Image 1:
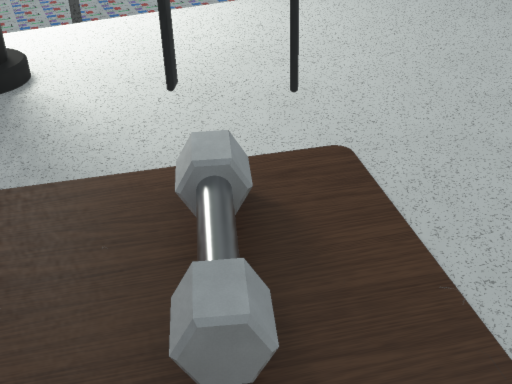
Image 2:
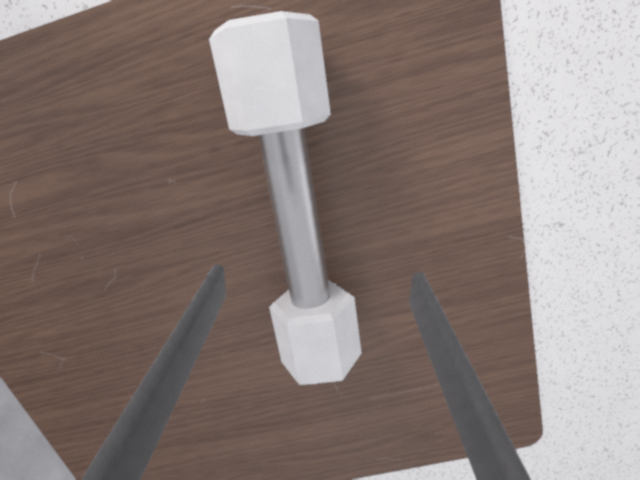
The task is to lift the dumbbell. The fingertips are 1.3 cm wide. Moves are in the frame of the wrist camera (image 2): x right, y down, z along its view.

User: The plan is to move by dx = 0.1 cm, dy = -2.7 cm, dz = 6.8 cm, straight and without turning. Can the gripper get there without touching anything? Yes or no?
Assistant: Yes

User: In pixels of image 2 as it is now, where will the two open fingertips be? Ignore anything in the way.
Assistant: (260, 213) and (380, 217)

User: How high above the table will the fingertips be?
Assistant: 3.9 cm
